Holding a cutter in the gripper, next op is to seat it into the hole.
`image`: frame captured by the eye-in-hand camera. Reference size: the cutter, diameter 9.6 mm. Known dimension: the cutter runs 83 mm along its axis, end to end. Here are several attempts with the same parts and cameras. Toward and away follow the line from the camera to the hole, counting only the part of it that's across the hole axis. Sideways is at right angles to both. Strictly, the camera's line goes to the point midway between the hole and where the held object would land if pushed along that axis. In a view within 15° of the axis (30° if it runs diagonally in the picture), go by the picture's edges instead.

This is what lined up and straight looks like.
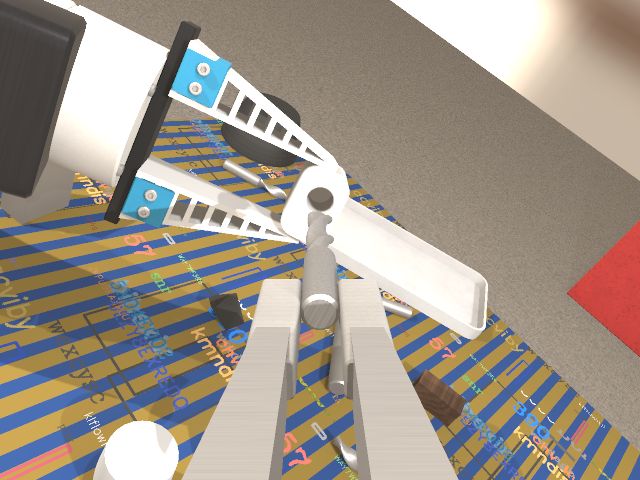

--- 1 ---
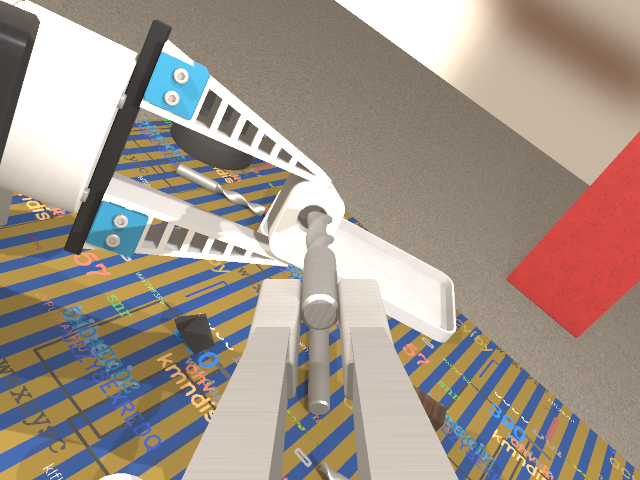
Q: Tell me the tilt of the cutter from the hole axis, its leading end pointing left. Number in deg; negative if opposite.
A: -6.0

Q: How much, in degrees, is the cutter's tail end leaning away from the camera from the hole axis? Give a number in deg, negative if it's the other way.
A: -3.0

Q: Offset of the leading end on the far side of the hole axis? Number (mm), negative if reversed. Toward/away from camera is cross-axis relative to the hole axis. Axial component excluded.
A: -1
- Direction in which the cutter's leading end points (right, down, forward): [0.00, -0.31, 0.95]

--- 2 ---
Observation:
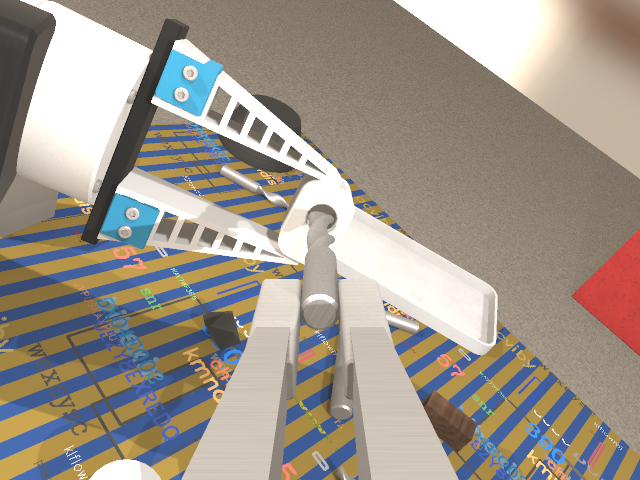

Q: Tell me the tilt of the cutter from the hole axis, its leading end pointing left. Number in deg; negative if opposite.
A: -0.2

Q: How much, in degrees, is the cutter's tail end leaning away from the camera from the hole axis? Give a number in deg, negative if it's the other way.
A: 0.0

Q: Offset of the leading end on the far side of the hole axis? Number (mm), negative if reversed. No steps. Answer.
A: -1
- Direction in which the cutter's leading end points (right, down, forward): [0.01, -0.32, 0.95]

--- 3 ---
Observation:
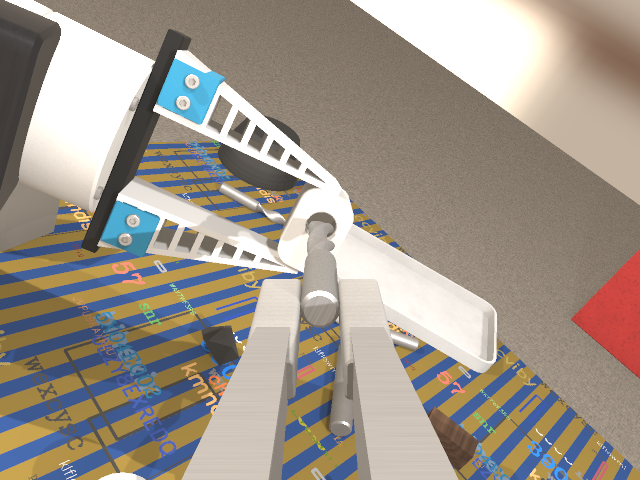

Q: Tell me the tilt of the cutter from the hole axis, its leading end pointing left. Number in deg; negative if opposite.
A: -0.3

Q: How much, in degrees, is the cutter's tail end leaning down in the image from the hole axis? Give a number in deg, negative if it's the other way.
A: -0.5

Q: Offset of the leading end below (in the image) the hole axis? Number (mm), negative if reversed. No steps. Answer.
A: 0
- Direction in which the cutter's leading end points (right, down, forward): [0.01, -0.26, 0.96]

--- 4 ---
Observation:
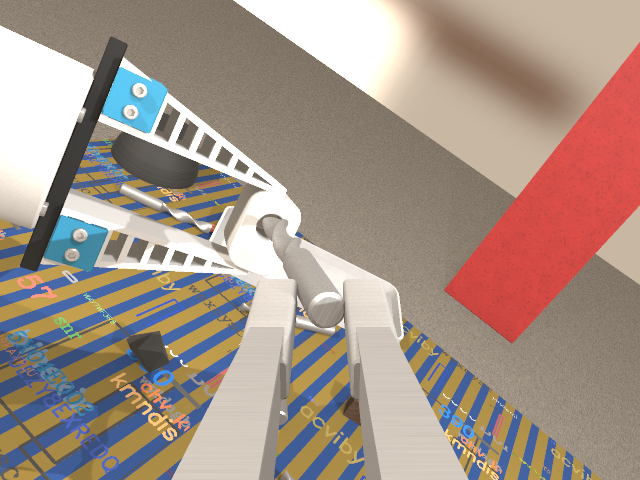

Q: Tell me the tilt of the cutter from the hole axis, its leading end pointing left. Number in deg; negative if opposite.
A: 0.0

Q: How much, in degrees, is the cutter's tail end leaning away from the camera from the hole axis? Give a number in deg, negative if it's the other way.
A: 0.0

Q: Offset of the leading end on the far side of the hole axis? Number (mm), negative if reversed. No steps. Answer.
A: -4
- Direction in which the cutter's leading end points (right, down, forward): [-0.23, -0.28, 0.93]

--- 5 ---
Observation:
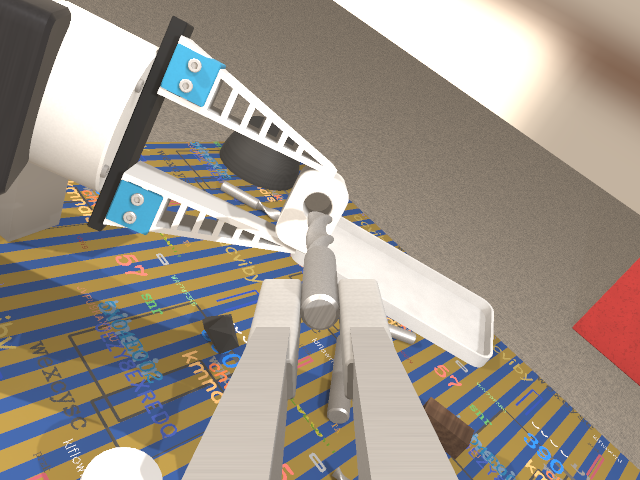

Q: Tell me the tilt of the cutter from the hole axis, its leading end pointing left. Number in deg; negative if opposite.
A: 0.2

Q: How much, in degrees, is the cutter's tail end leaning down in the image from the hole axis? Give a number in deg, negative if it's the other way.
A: 3.8

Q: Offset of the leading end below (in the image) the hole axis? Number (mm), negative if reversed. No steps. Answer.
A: 2
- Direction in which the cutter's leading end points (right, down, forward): [0.00, -0.31, 0.95]

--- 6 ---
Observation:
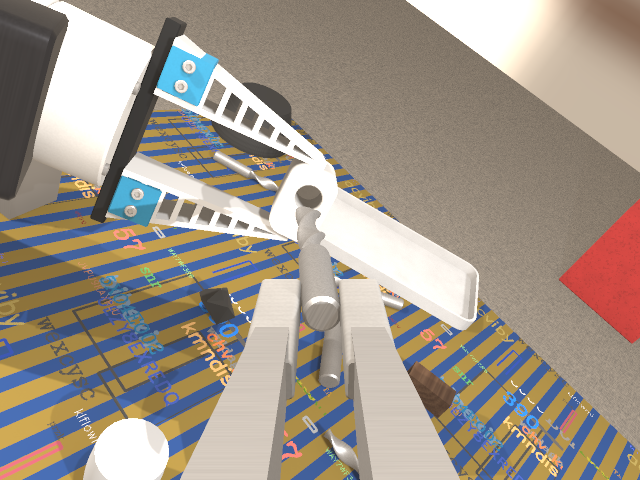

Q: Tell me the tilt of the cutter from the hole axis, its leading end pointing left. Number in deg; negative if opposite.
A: 2.9

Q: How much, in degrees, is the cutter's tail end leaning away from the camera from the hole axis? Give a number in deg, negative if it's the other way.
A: 0.2

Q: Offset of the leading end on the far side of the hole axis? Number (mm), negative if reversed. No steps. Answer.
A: -2
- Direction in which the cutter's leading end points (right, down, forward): [-0.06, -0.34, 0.94]

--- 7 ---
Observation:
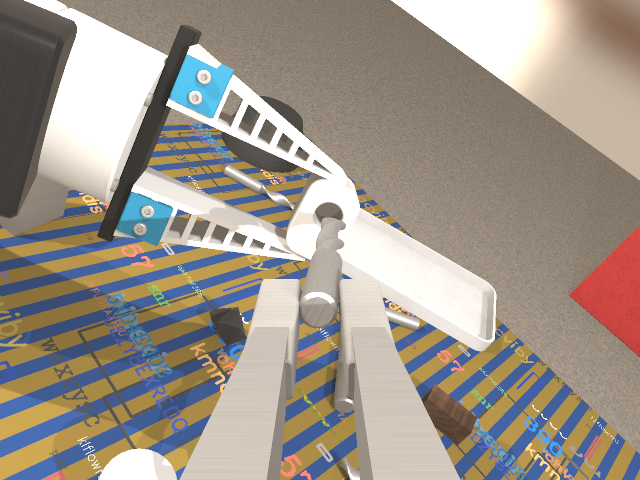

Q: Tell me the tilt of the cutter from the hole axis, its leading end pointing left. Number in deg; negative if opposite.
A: -4.0

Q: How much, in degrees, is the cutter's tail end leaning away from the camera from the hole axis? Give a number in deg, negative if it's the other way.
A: -2.2
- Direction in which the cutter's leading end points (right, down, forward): [0.07, -0.28, 0.96]
